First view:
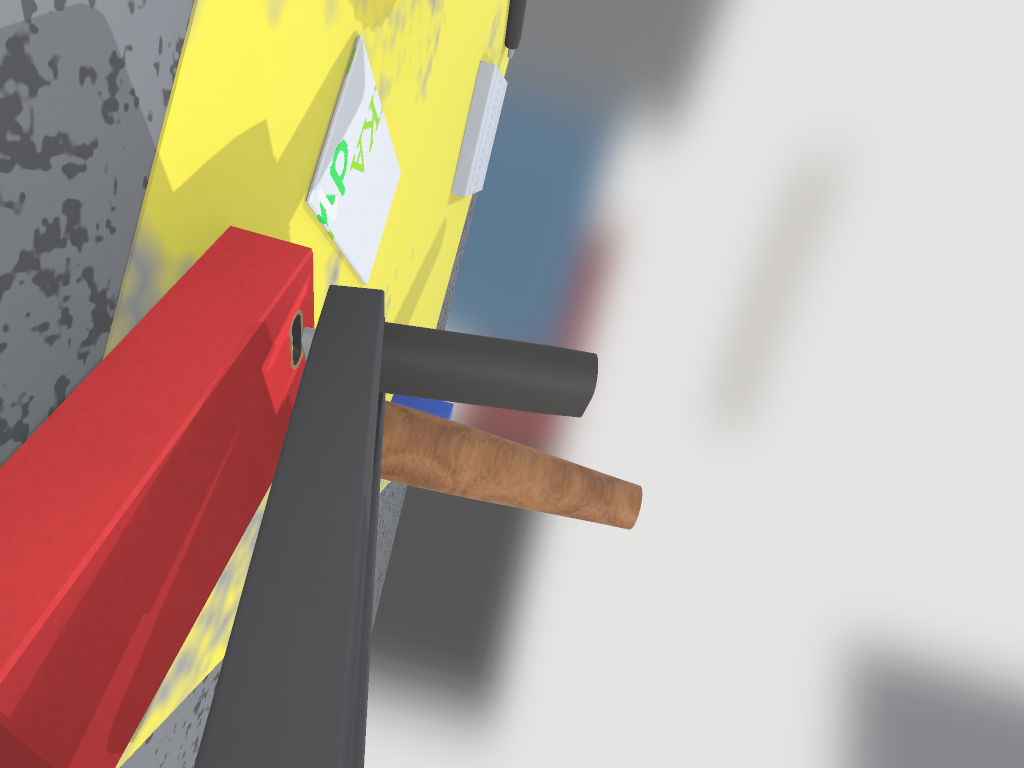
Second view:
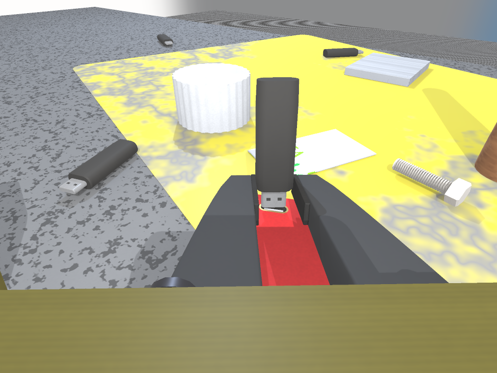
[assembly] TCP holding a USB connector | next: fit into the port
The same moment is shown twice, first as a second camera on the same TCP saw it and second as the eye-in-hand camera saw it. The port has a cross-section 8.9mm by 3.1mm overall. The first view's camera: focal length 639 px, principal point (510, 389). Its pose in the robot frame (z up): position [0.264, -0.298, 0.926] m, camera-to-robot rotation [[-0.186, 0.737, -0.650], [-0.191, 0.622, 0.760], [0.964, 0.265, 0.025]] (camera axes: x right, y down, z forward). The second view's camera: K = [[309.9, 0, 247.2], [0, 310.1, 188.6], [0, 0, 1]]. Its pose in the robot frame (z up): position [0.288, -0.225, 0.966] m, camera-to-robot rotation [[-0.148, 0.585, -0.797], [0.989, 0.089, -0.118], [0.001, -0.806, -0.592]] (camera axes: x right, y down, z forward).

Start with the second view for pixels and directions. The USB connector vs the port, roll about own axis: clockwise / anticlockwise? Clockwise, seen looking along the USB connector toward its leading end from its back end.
anticlockwise
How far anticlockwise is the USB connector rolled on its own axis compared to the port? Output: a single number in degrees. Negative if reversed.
14.2
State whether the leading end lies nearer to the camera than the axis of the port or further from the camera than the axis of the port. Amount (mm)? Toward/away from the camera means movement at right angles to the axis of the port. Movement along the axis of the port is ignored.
0.9 mm nearer
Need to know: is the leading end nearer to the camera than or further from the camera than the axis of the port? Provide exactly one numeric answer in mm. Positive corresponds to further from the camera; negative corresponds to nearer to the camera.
-0.9
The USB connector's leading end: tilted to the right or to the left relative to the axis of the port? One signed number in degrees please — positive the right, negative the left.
1.5
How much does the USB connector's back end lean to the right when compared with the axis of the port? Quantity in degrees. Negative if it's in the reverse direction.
-1.5
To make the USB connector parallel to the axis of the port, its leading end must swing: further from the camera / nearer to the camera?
further
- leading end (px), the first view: (305, 347)
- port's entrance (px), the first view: (296, 340)
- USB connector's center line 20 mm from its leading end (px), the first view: (447, 367)
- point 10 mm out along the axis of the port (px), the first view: (365, 359)
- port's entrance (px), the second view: (273, 208)
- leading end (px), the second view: (273, 206)
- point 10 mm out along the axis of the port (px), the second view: (275, 184)
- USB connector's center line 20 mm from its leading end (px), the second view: (275, 149)
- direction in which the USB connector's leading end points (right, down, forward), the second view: [0.01, 0.89, 0.46]
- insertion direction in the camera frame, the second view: [0.00, 0.81, 0.59]
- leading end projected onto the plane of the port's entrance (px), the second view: (273, 209)
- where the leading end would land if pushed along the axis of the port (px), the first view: (293, 344)
